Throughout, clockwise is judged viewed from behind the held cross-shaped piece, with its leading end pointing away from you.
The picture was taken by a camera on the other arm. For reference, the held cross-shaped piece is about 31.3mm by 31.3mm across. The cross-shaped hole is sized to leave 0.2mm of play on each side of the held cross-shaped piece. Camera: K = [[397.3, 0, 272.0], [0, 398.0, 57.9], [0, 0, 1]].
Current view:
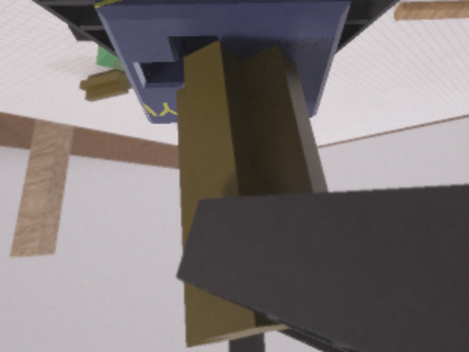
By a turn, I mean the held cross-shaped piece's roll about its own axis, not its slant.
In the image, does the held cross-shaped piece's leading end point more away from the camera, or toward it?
away
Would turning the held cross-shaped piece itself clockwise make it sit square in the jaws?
yes
